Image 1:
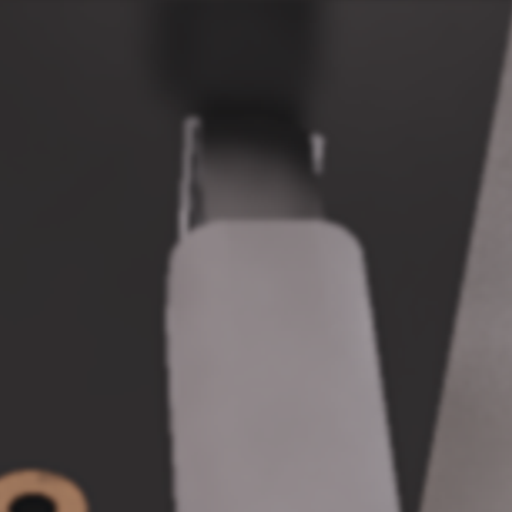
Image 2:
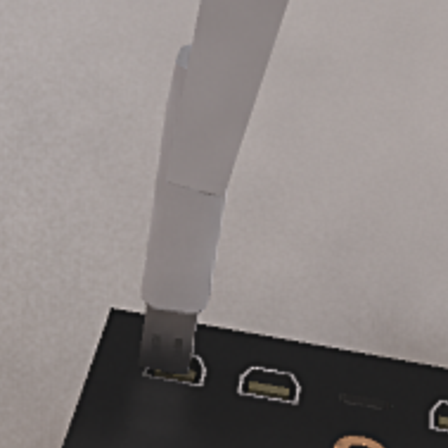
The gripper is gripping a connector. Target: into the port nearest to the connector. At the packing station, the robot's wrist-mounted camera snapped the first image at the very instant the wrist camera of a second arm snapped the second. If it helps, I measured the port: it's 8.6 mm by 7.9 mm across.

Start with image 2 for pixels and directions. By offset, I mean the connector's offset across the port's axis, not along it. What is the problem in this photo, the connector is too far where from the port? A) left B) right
A
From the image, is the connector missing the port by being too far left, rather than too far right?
Yes
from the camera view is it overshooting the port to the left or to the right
to the left
